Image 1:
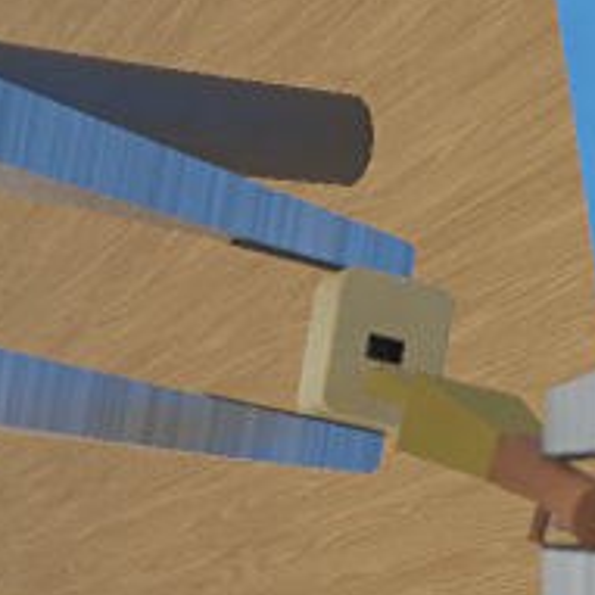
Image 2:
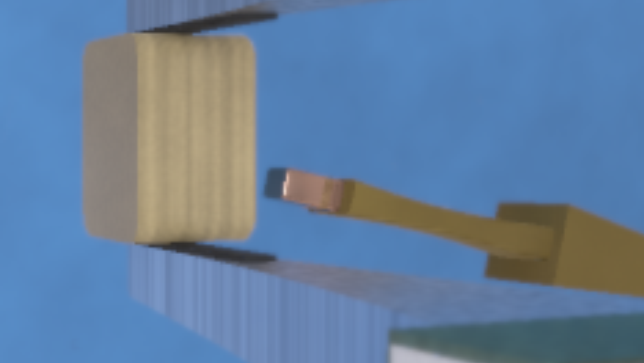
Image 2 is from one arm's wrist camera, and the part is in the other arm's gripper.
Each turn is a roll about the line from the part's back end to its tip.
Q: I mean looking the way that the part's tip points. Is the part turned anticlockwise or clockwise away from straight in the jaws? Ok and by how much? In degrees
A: 11 degrees clockwise
